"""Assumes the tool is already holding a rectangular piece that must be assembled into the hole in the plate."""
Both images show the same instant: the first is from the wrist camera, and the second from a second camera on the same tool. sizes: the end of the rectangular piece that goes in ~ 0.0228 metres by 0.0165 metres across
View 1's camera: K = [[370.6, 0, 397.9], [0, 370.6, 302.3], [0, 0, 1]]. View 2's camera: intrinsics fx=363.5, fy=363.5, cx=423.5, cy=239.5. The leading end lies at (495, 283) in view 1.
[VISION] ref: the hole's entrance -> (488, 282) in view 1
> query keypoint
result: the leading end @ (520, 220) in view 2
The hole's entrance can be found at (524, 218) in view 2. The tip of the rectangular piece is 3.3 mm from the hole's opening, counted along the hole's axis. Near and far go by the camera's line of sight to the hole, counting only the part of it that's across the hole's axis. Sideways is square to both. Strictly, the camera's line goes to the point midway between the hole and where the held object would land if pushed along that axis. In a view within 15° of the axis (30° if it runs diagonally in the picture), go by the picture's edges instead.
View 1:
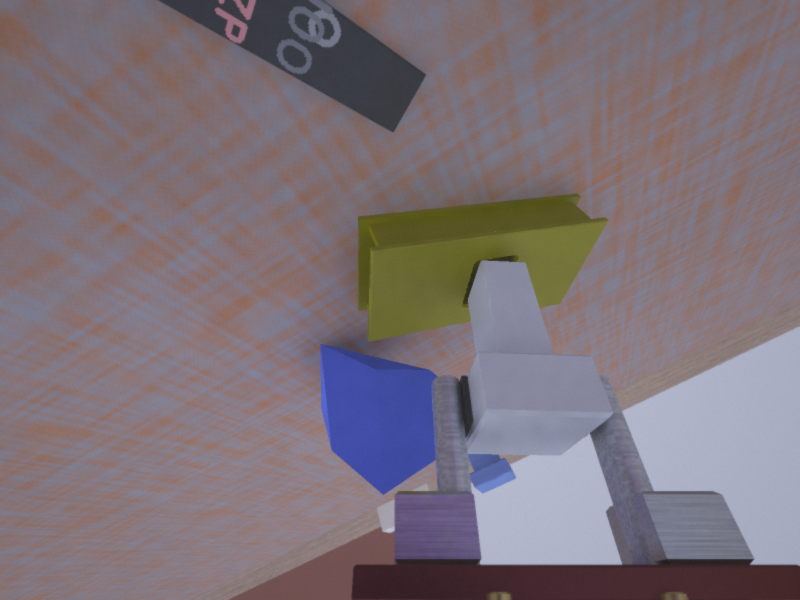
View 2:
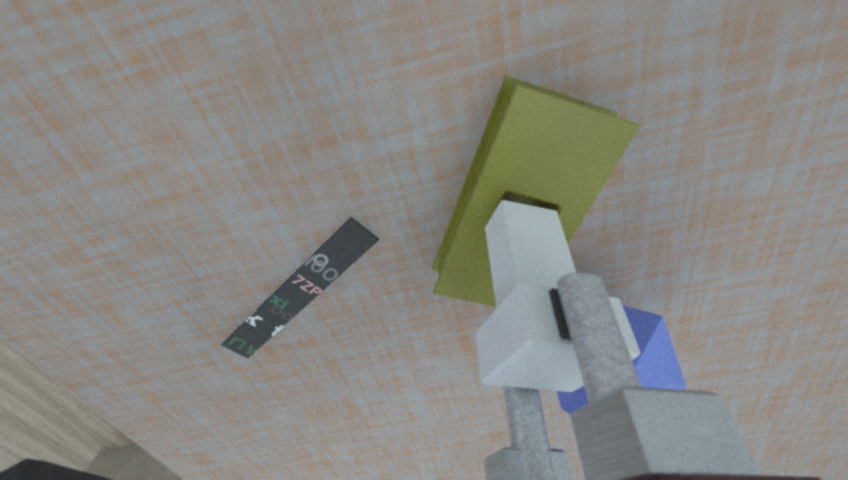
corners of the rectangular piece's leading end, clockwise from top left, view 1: (480, 260), (526, 262), (507, 303), (467, 301)
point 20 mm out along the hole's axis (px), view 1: (514, 320)
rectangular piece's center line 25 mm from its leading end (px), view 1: (507, 338)
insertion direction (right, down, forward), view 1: [-0.30, -0.71, 0.64]
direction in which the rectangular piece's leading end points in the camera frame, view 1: [0.00, -0.77, 0.63]
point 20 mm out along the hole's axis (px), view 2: (538, 246)
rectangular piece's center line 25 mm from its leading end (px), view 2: (532, 274)
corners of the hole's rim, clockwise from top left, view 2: (505, 192), (560, 207), (541, 242), (488, 228)
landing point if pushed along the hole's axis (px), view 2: (518, 216)
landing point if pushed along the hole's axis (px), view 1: (491, 277)
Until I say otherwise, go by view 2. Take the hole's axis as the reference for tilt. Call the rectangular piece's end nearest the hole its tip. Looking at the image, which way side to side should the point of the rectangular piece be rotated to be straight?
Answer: Left
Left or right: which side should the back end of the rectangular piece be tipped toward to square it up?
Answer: Right
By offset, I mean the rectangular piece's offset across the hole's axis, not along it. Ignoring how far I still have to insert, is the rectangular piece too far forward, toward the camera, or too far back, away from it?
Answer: It's too far forward.
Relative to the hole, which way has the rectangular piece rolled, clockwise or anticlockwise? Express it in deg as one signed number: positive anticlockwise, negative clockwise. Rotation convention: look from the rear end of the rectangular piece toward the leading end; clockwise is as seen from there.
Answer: 2
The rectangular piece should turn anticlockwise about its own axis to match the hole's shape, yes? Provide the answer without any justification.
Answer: no
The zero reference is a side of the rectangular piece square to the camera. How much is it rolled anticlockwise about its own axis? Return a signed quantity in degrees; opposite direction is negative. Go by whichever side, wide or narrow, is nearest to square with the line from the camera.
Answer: -35
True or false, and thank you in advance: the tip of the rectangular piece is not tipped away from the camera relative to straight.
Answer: True
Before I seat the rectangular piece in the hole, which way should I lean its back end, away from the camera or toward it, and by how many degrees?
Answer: Toward the camera, by 15 degrees.
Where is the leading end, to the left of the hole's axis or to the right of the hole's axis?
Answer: left
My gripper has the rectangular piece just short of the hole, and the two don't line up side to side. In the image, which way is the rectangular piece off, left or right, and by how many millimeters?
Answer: Left, 1.7 mm
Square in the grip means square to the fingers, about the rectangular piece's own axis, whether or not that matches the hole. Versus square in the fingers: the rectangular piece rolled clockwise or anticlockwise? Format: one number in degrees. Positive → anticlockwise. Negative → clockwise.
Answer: -4
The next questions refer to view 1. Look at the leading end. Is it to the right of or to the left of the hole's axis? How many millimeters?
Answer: 1.8 mm right
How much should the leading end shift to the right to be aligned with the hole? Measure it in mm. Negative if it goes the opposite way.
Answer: -1.8
